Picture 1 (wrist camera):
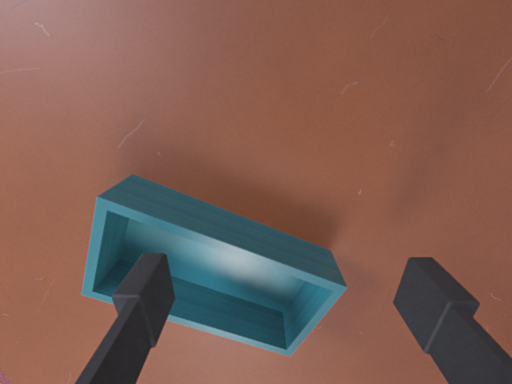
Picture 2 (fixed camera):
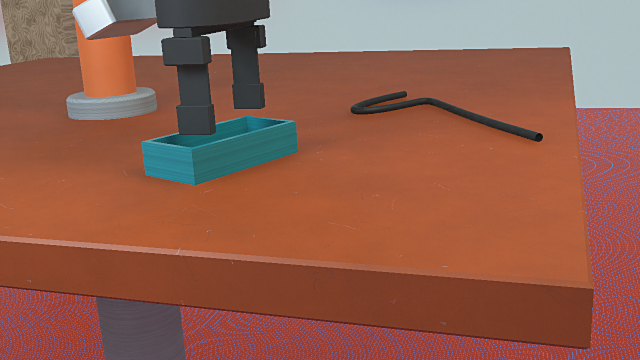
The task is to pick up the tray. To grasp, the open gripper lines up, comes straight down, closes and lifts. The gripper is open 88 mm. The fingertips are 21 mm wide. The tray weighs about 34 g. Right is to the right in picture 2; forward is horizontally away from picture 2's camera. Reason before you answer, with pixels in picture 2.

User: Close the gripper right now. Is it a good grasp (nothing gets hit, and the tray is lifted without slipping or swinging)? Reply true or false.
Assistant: Open fingertips: (200, 132) and (247, 108)
Their height above the table: 25 mm
Way in: clear.
Between the pads: nothing. They close 2 mm short of it.
Answer: false
